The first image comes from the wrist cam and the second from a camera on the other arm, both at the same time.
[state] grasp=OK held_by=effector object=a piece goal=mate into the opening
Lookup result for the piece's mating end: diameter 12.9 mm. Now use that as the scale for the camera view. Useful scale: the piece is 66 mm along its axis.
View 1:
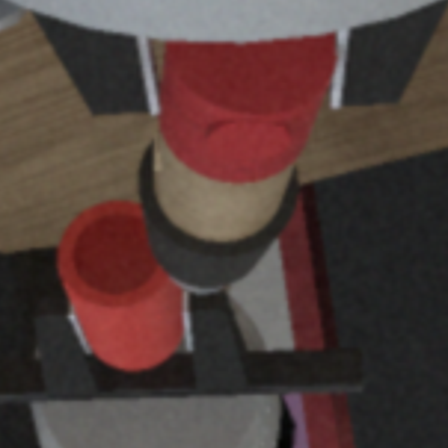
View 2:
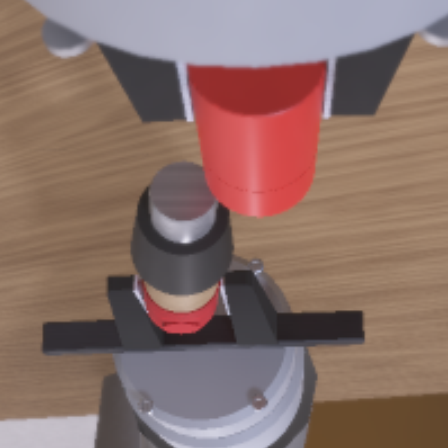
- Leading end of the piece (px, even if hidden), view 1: (201, 257)
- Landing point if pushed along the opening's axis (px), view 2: (181, 182)
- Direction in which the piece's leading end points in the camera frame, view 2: [0.09, -0.23, -0.97]
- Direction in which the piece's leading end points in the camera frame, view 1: [-0.14, 0.21, 0.97]
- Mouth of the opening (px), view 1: (116, 253)
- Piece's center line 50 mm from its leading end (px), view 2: (181, 278)
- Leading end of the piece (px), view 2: (183, 190)
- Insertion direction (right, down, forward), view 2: [-0.01, -0.22, -0.98]
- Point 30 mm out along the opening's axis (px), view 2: (261, 228)
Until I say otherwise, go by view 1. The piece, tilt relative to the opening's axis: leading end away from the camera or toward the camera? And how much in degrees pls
Away, 1°
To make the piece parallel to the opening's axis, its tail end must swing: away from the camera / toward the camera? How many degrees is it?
Away, 1°
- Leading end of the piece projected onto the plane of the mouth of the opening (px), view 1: (201, 264)
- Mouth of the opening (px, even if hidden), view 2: (259, 167)
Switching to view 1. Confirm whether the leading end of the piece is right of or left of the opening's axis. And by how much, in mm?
Right, 14 mm
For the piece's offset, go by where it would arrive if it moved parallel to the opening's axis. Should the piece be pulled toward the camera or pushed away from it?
pushed
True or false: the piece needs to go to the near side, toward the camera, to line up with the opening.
False
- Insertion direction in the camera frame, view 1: [-0.03, 0.22, 0.98]
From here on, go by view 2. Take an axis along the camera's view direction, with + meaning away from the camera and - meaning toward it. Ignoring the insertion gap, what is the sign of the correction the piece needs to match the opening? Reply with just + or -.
+
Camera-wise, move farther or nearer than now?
Farther
